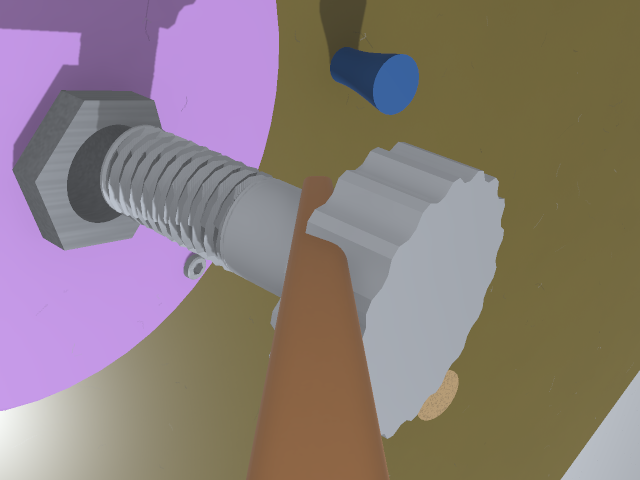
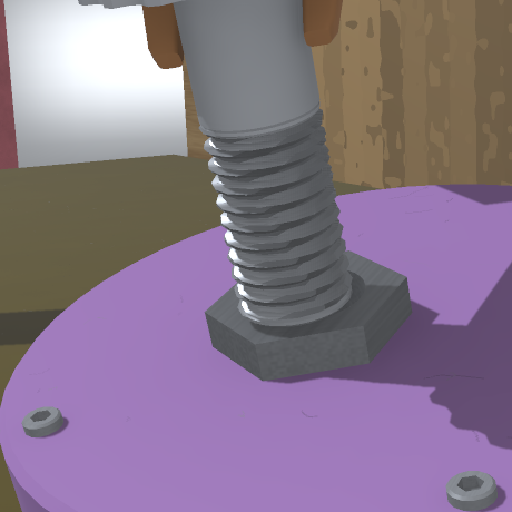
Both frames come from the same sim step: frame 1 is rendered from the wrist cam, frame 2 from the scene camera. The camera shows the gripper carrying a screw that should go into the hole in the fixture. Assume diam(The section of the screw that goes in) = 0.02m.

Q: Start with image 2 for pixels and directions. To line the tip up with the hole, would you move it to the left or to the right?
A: right
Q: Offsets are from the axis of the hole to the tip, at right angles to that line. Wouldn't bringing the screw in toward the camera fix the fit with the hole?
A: No
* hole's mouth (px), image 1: (110, 174)
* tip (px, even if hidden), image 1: (135, 168)
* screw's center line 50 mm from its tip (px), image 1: (326, 259)
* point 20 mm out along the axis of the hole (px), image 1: (179, 208)
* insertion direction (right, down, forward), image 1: [-0.79, -0.37, 0.49]
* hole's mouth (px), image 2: (304, 294)
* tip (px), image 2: (296, 301)
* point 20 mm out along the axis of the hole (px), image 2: (284, 188)
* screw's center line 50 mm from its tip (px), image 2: (239, 10)
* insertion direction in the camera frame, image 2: [0.19, 0.89, 0.42]
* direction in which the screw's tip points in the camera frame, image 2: [0.19, 0.89, 0.42]
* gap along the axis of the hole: 1.4 mm
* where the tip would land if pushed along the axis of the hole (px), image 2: (298, 309)
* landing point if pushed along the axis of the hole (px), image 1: (130, 166)
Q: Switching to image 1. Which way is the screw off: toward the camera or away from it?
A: Away from the camera, 4.3 mm.
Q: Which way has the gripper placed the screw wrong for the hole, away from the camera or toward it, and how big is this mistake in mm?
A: Away from the camera, 4.3 mm.
